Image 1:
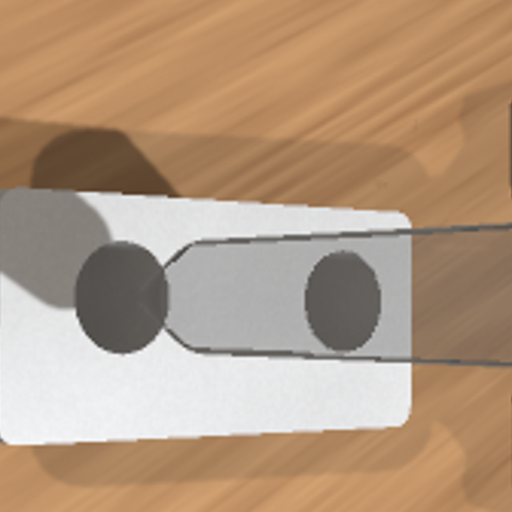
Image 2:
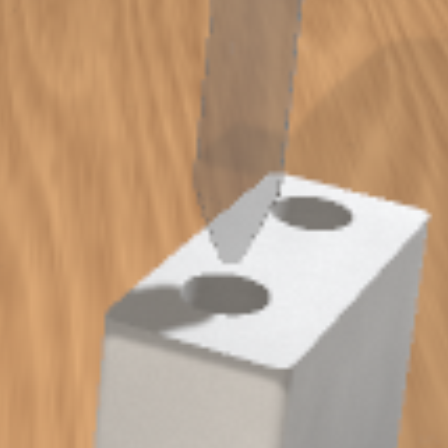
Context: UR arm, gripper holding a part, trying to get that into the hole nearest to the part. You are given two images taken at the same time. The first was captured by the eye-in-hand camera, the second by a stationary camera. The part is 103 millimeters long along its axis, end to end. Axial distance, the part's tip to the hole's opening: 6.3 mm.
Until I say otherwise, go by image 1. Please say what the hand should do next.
It's lined up and straight, so guide it straight in.
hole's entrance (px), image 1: [123, 297]
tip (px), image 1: [149, 297]
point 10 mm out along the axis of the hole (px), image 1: [164, 297]
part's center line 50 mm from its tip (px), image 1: [408, 295]
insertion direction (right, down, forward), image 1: [-0.62, 0.01, 0.78]
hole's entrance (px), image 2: [225, 294]
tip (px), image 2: [229, 259]
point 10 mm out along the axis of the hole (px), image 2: [231, 240]
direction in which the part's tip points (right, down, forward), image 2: [-0.11, 0.95, 0.29]
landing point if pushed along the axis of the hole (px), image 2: [225, 293]
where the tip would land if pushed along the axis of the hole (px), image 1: [123, 297]
